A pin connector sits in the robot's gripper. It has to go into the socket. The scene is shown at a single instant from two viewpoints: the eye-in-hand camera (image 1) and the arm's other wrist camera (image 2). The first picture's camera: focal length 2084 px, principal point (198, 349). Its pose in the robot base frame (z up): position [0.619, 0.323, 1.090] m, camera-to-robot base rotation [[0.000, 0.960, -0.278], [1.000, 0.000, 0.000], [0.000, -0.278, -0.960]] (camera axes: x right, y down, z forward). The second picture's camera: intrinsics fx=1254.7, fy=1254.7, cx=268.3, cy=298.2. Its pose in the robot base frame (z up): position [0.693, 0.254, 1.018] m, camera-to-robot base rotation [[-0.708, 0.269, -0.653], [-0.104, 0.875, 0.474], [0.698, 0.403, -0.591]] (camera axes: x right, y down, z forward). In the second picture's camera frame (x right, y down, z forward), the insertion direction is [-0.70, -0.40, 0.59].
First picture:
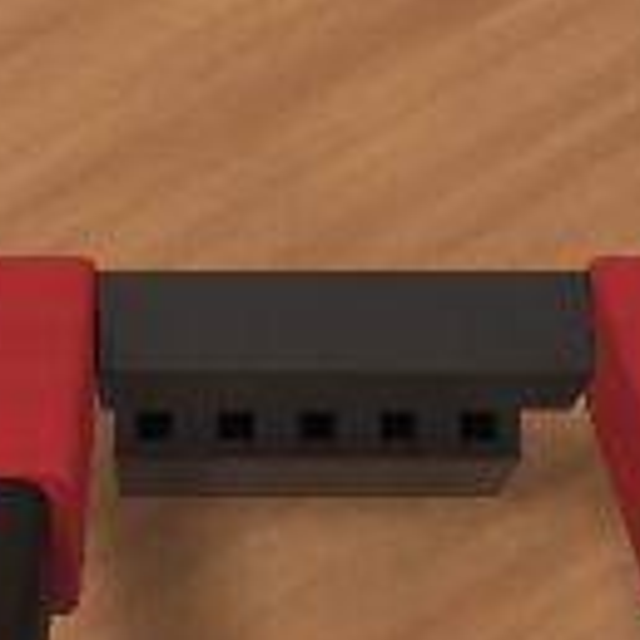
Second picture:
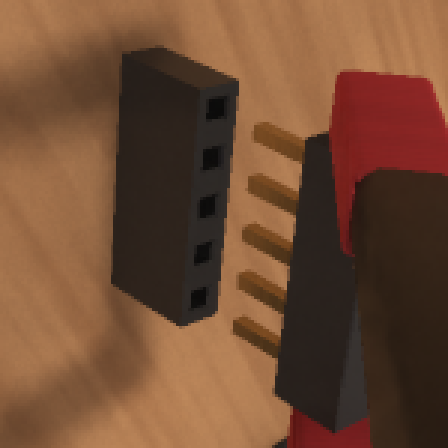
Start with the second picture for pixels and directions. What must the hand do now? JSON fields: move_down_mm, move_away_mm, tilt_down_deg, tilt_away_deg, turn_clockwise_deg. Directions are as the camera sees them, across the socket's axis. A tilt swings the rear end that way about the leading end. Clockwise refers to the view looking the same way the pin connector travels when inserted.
{"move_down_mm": -0.3, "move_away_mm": -0.1, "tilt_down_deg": 0, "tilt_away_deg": 0, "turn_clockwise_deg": 0}
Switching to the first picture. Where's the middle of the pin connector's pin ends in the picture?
(325, 399)
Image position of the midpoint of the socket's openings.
(317, 421)
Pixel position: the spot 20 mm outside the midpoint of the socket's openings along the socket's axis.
(329, 366)
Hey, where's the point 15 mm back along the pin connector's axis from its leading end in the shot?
(336, 355)
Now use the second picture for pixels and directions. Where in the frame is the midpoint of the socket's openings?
(209, 208)
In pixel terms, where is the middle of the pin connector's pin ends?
(248, 231)
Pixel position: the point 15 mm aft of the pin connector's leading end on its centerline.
(320, 270)
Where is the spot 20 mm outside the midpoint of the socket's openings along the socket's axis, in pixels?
(301, 258)
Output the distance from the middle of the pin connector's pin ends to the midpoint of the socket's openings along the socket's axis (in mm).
9
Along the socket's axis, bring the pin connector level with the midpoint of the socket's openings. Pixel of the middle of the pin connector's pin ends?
(208, 210)
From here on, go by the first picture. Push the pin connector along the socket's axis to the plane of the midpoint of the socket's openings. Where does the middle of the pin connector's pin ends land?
(320, 421)
